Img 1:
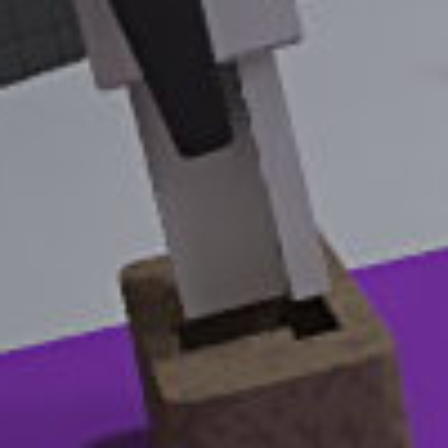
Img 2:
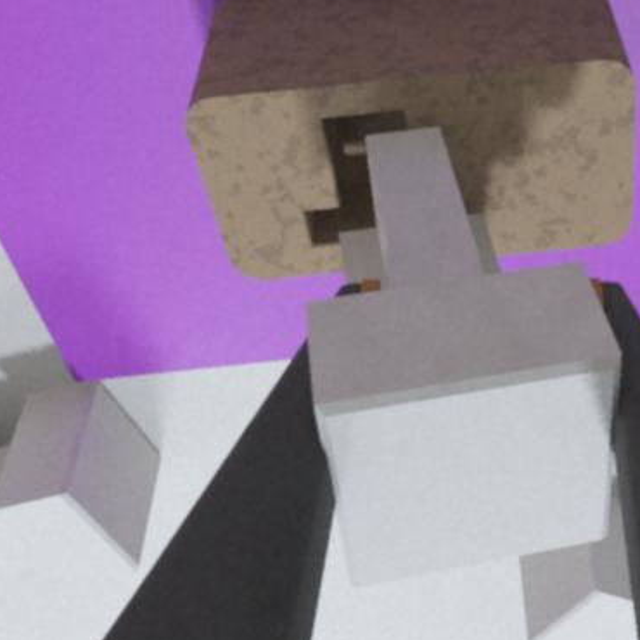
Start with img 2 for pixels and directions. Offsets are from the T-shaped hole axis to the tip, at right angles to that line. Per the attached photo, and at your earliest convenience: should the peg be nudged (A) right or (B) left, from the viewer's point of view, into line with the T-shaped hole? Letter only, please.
B

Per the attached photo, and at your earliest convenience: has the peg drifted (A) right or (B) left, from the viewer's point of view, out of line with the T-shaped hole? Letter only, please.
A

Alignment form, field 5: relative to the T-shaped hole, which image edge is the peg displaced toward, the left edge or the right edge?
Right edge

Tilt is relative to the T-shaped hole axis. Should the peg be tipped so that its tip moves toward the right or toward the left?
Its tip should move toward the right.

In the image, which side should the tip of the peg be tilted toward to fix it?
Right

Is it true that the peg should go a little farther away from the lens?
No

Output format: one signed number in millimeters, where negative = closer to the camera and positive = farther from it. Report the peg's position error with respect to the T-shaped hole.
1

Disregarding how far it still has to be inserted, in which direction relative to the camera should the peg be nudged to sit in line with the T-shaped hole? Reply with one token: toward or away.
toward

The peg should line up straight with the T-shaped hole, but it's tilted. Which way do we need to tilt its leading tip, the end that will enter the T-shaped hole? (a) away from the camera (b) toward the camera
b

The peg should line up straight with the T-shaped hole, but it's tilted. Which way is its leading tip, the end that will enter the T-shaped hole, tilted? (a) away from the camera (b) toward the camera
a

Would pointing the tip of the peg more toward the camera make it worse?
No

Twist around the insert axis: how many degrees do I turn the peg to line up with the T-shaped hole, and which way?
3°, counterclockwise
